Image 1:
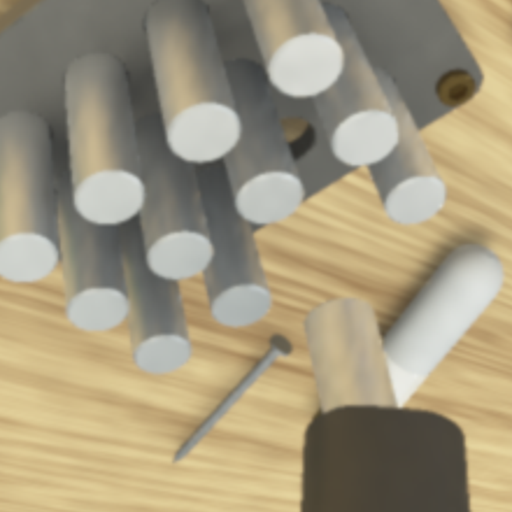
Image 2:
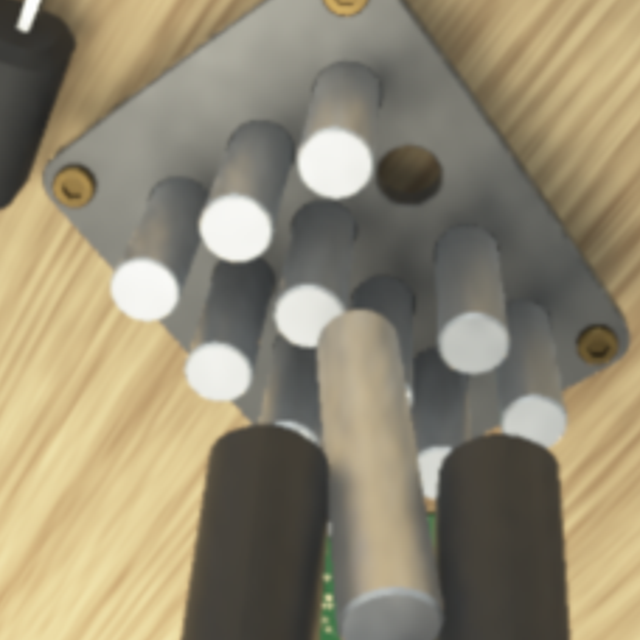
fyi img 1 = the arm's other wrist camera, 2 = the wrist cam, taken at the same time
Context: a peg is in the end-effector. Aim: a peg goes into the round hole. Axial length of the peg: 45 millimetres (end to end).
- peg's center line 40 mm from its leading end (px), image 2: (386, 587)
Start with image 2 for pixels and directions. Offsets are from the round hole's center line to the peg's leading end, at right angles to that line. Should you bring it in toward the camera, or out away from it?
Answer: In toward the camera
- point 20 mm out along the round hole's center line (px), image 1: (315, 222)
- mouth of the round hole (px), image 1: (287, 141)
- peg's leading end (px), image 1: (338, 316)
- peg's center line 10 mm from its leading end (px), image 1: (353, 380)
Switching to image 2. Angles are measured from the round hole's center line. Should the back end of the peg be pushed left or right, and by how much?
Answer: Left, 6°
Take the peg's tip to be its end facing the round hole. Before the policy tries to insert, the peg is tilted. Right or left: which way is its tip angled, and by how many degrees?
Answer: Left, 6 degrees
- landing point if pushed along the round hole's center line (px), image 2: (370, 194)
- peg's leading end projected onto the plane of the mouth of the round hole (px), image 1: (271, 116)
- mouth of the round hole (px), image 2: (409, 176)
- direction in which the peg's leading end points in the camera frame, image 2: [-0.07, -0.60, 0.80]
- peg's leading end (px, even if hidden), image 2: (357, 342)
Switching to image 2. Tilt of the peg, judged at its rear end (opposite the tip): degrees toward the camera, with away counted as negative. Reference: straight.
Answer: -3°
